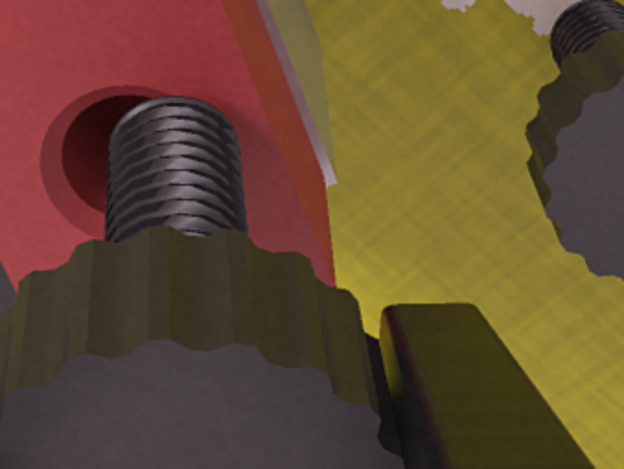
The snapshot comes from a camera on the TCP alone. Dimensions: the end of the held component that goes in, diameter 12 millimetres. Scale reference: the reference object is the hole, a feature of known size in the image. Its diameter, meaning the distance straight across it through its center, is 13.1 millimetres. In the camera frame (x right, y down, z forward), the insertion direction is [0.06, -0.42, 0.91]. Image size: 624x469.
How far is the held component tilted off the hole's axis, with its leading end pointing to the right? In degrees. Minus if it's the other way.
-4
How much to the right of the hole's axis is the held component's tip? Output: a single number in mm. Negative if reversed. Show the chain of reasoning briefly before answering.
Leading end at (174, 148), hole at (129, 167)
Gap along the axis ≈ 2.0 mm
Pushed straight in, it lands at (175, 137)
Its miss has a component of 40.9 px to the right
Scale that way ≈ 11.02 px/mm
Offset = 40.9 / 11.02 = 3.7 mm
Final answer: 3.7
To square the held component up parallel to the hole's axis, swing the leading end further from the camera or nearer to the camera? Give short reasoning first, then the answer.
If it were straight, the held component would be seen about 27° from end-on
It's seen about 35° from end-on
Its back end leans 35 - 27 = 8° further from the camera, so its leading end points nearer to the camera
Final answer: Further
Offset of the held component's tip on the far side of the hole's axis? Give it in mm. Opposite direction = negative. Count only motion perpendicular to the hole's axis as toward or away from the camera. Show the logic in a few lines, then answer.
Leading end at (174, 148), hole at (129, 167)
Gap along the axis ≈ 2.0 mm
Pushed straight in, it lands at (175, 137)
Its miss has a component of 35.8 px nearer to the camera
Scale that way ≈ 9.75 px/mm
Offset = 35.8 / 9.75 = 3.7 mm
Final answer: -3.7
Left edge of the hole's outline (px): (59, 157)
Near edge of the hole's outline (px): (138, 103)
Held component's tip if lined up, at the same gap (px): (128, 178)
